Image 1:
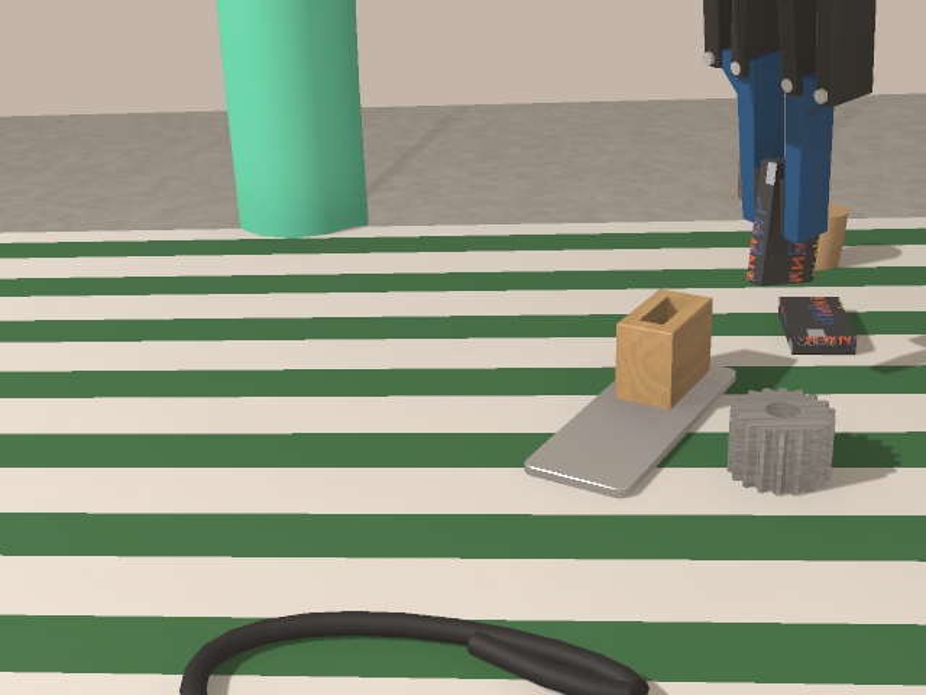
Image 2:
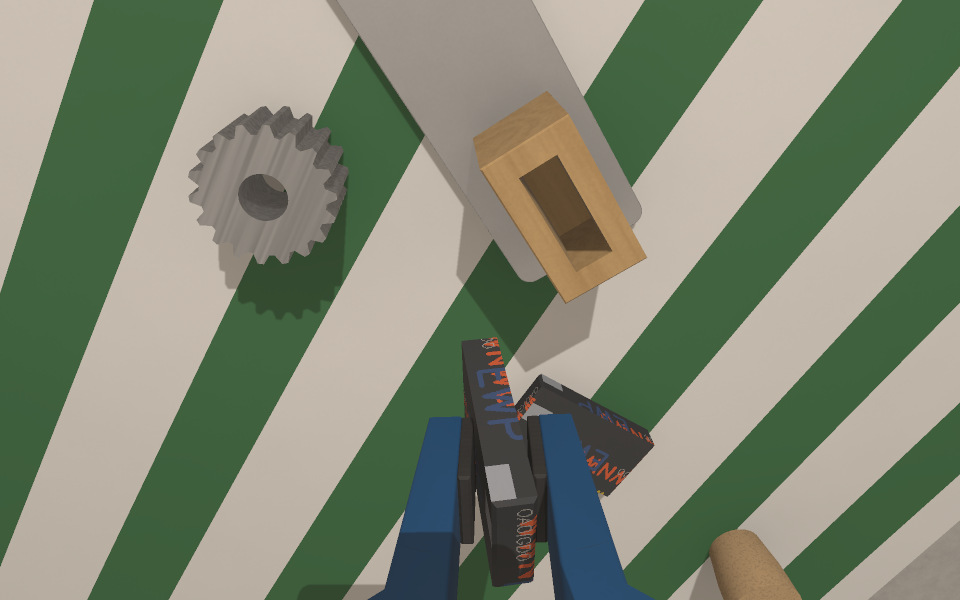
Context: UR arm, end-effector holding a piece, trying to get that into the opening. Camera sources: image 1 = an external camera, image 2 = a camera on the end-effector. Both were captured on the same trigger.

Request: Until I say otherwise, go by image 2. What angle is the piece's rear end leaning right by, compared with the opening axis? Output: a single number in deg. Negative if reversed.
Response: 2

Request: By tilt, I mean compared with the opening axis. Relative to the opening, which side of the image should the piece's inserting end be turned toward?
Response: Right

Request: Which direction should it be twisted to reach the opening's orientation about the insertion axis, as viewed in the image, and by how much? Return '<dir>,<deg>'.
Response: counterclockwise,30

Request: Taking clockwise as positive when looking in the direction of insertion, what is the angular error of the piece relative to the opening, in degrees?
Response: 30°

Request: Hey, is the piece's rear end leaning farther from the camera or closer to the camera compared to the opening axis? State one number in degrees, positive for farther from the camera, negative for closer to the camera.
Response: 10

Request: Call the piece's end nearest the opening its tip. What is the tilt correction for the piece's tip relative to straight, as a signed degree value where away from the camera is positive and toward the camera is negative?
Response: +10°

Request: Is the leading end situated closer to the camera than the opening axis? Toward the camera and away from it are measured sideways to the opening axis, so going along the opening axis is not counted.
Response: No

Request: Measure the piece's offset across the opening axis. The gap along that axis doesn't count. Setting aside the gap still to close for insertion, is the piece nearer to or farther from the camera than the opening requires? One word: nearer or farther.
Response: farther
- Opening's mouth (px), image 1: [665, 310]
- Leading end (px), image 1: [779, 282]
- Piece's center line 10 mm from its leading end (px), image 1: [783, 255]
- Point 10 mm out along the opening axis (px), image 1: [666, 284]
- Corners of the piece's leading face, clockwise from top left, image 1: [749, 282], [797, 278], [809, 282], [761, 286]
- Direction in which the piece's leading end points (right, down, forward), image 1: [-0.06, 0.96, 0.27]
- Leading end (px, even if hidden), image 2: [479, 379]
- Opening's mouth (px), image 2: [567, 215]
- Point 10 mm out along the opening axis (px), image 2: [575, 231]
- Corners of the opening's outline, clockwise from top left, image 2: [518, 178], [557, 154], [612, 251], [576, 272]
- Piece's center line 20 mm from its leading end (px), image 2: [493, 443]
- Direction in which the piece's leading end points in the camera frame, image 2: [-0.14, -0.57, 0.81]
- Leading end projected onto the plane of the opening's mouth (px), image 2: [477, 356]
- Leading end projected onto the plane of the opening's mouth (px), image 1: [778, 307]

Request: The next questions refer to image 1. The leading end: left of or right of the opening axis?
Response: Right

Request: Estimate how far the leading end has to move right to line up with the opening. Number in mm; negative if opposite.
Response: -40.4

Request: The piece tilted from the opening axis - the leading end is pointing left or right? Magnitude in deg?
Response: 4° left
